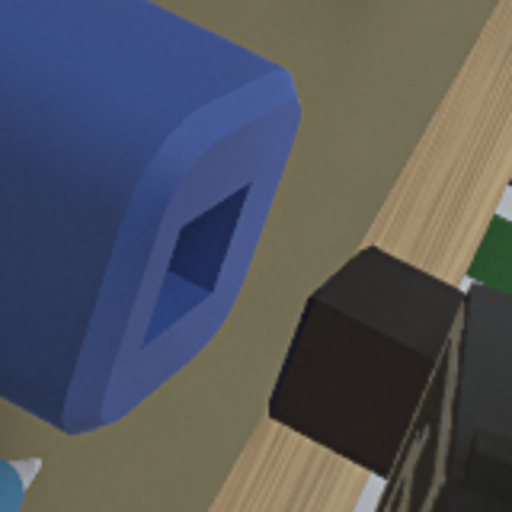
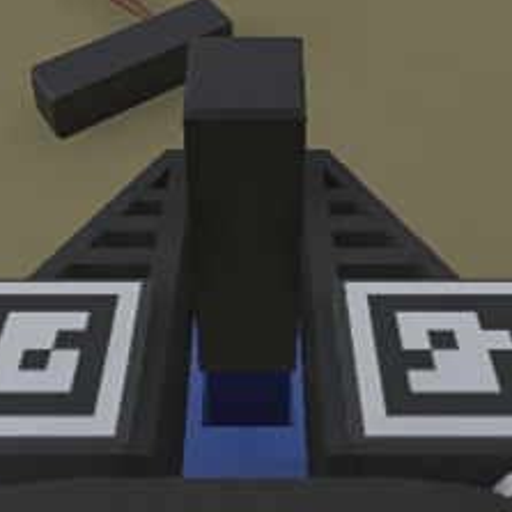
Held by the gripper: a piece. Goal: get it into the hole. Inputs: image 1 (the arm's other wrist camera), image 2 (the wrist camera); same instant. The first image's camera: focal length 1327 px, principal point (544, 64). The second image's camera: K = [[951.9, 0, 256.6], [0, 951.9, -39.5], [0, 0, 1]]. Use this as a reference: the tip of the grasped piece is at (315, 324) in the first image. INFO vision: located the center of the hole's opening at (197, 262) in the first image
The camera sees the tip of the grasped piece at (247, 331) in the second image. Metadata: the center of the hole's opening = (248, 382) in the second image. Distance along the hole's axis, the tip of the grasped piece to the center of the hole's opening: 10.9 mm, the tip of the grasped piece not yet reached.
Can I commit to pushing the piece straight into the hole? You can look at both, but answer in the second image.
Yes. It's lined up and straight, so guide it straight in.

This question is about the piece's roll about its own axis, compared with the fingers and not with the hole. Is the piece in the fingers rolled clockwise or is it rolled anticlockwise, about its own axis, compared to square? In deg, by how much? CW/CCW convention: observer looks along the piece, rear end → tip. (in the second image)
0°
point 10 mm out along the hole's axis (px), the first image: (305, 319)
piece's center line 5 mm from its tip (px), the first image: (370, 353)
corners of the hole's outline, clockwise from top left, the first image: (181, 227), (251, 181), (212, 293), (139, 350)
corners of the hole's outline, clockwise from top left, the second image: (205, 341), (292, 341), (295, 426), (201, 426)
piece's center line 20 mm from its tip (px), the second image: (246, 223)
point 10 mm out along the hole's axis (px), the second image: (247, 336)
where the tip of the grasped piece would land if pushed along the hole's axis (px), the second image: (248, 382)
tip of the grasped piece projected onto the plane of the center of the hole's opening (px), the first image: (197, 262)
